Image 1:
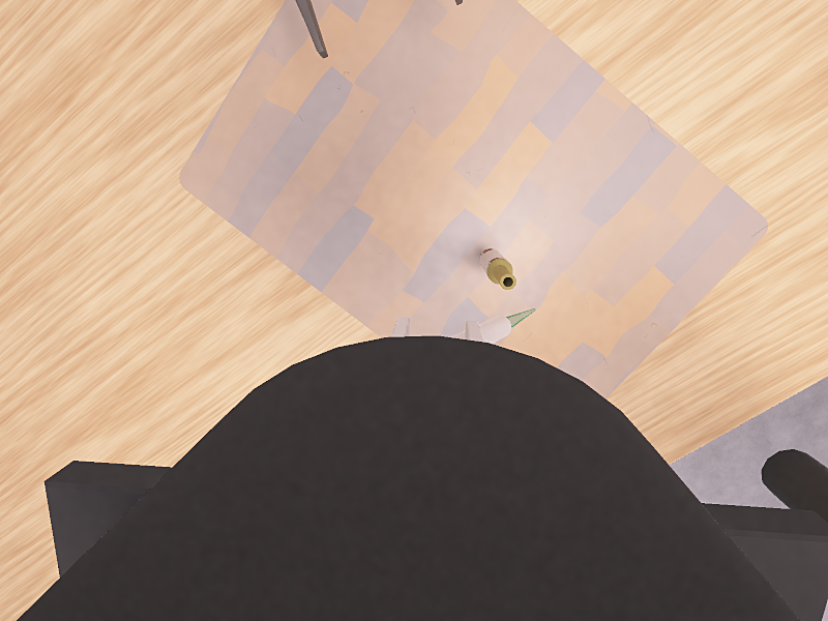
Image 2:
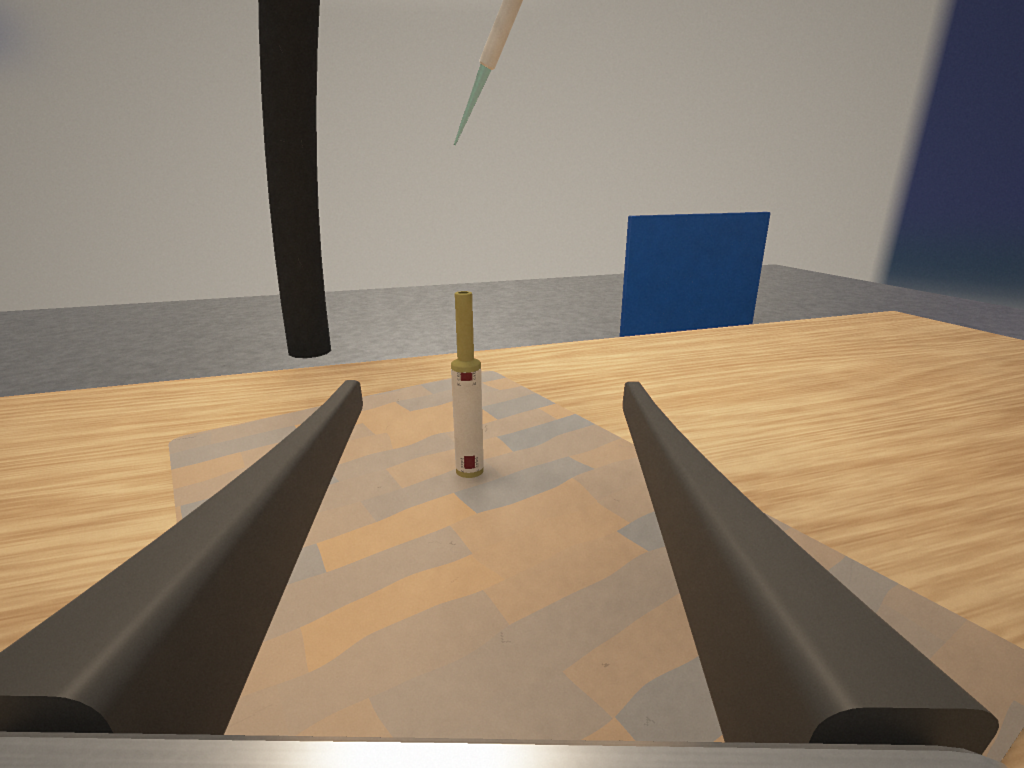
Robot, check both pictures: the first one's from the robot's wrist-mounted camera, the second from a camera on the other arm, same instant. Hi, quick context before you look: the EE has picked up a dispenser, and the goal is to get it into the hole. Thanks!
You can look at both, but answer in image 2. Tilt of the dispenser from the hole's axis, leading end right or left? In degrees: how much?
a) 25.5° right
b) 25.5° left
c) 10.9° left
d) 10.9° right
b
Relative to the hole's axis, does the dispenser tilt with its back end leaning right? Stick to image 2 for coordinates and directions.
yes
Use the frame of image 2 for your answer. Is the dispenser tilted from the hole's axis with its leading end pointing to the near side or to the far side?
far side
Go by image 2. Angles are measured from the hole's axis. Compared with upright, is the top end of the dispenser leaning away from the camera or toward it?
toward
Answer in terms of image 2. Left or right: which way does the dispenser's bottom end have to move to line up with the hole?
right
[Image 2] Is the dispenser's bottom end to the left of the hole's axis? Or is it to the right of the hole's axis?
left
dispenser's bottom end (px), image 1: (534, 309)
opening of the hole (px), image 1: (508, 282)
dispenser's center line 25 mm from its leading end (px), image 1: (516, 318)
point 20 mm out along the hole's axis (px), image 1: (512, 287)
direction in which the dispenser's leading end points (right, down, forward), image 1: [0.54, -0.16, 0.83]
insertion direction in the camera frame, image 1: [0.06, -0.23, 0.97]
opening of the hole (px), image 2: (463, 292)
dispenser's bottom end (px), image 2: (454, 144)
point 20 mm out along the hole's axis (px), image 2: (462, 258)
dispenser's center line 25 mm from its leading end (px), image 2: (473, 97)
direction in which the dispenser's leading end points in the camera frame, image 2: [-0.44, 0.75, 0.49]
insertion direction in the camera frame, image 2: [0.01, 0.93, 0.36]
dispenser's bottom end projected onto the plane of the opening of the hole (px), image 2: (460, 292)
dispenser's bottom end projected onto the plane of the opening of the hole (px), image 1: (510, 280)
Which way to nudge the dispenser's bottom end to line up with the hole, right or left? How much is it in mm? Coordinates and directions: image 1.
1.7 mm left
